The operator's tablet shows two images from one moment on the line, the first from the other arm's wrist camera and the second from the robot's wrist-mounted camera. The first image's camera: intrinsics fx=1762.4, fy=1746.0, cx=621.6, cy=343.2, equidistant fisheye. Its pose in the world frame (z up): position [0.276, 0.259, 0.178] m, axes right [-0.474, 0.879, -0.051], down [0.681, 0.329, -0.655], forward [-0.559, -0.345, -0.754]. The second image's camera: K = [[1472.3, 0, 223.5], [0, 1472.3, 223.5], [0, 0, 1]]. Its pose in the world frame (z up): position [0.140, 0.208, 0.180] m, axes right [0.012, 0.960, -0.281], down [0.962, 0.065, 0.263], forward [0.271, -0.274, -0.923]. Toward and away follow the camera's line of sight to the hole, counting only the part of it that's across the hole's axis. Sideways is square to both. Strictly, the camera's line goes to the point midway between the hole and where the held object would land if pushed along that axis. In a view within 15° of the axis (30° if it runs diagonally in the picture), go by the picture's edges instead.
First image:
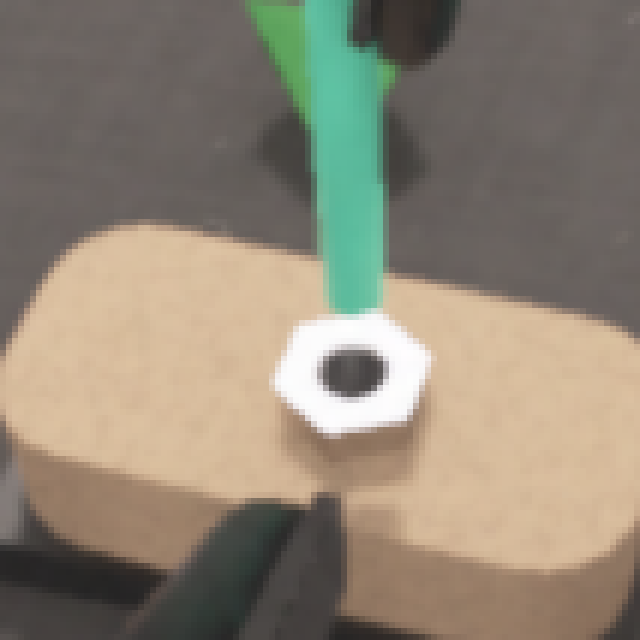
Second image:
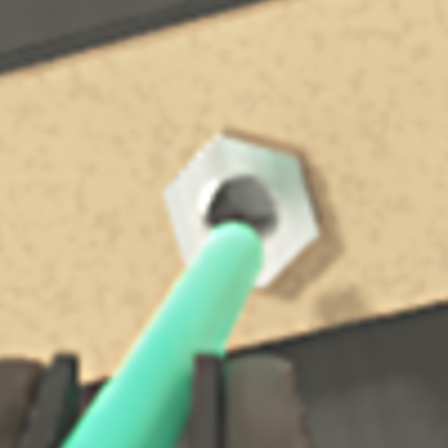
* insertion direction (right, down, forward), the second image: [0.16, -0.23, 0.96]
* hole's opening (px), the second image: (240, 212)
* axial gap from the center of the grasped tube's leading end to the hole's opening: 15 mm
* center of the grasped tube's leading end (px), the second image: (234, 255)
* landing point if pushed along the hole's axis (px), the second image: (254, 221)
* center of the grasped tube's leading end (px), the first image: (354, 296)
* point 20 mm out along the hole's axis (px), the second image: (210, 259)
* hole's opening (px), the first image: (352, 370)
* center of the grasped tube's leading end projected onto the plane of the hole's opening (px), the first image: (359, 382)
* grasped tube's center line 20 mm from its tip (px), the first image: (347, 162)
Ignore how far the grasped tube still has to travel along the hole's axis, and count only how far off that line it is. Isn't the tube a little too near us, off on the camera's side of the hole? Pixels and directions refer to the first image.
Yes
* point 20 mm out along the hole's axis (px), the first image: (345, 251)
